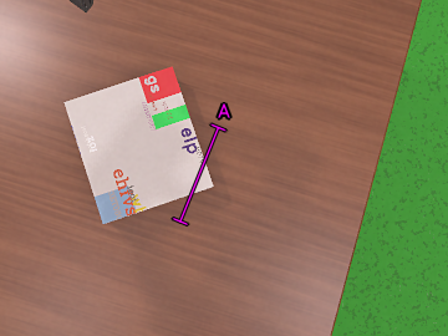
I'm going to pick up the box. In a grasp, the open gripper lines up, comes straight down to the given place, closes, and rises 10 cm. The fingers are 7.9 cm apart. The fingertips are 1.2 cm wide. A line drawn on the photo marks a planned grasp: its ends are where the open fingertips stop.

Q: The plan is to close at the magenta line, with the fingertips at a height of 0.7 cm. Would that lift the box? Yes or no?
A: No
